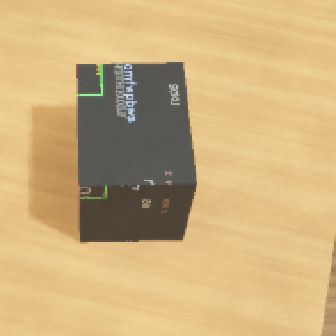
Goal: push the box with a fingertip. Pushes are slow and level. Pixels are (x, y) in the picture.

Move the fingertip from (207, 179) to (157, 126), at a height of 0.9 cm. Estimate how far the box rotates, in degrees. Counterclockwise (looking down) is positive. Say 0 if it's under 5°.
23
